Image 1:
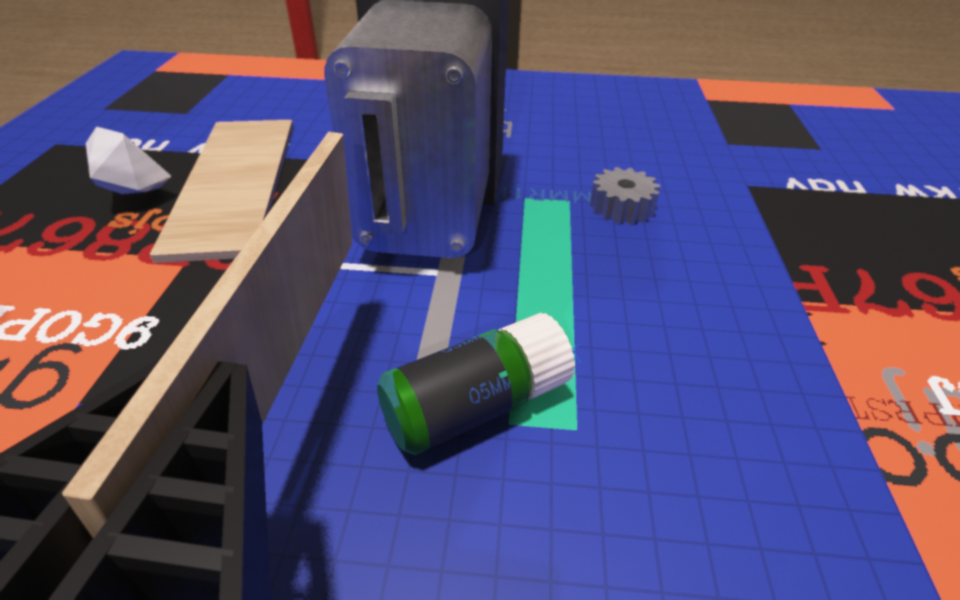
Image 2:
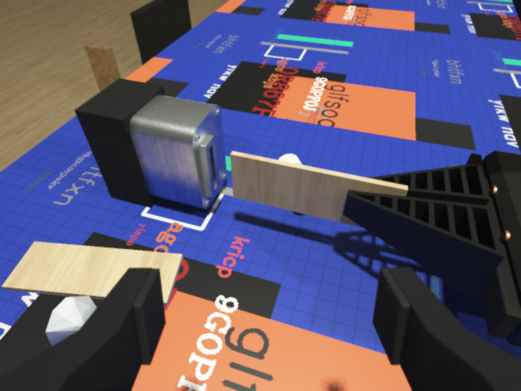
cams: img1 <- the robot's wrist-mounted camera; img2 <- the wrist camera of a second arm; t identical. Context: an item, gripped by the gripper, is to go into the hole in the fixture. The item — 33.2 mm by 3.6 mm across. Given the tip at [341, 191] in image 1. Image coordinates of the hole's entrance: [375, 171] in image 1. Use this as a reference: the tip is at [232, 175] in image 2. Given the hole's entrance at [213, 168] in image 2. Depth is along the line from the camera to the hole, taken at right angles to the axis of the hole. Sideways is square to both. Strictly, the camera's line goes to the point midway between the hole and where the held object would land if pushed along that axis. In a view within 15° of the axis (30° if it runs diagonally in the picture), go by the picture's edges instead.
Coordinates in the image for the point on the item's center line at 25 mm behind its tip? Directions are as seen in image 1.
[308, 247]

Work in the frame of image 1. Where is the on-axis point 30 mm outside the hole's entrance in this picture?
[344, 232]

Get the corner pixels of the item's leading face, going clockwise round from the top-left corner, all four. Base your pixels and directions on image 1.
[328, 131], [343, 133], [352, 244], [340, 242]

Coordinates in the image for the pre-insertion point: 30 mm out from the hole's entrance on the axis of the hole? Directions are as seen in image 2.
[257, 178]

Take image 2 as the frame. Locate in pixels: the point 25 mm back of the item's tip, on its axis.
[271, 183]

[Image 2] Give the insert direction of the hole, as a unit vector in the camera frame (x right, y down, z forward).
[-0.94, -0.22, 0.24]

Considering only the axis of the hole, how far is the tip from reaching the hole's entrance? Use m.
0.015 m

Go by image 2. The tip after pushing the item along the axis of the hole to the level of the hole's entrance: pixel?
[210, 169]

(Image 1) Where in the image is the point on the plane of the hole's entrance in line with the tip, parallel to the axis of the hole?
[357, 162]

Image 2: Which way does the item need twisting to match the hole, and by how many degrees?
Counterclockwise, 3.3°

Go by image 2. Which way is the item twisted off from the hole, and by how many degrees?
Clockwise, 3.3°

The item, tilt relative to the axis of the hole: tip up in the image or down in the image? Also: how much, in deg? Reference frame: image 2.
0.5° down

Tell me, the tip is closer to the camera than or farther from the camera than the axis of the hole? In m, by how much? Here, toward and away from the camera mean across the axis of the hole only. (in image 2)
0.005 m closer

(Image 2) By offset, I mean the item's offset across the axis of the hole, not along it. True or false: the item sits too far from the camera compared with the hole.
False

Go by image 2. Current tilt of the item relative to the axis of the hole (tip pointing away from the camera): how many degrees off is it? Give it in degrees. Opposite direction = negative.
1.0
